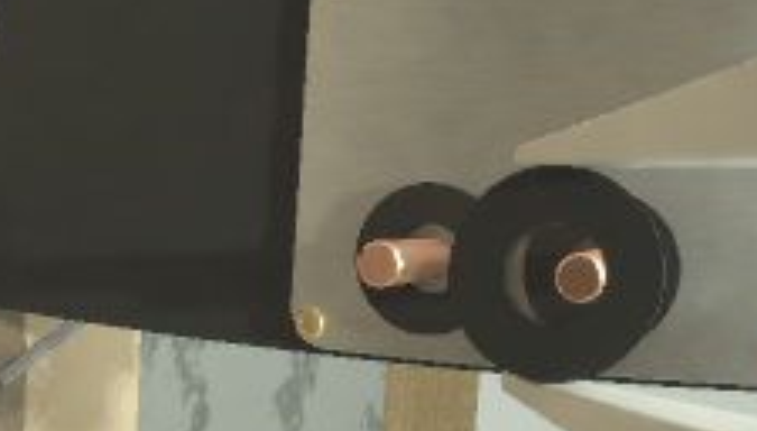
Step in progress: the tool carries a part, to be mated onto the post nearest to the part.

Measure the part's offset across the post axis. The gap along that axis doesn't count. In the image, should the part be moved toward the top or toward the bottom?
Bottom

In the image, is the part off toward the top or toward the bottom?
Top

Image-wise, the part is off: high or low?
High
